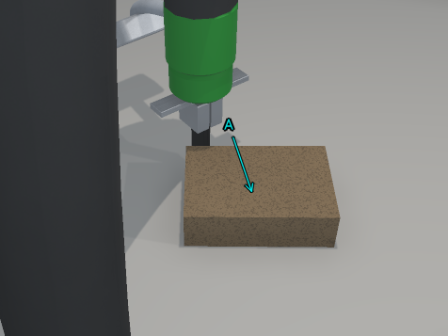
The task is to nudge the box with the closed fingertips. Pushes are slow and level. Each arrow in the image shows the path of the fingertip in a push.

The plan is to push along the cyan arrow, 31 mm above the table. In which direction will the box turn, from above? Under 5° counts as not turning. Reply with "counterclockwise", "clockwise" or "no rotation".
counterclockwise
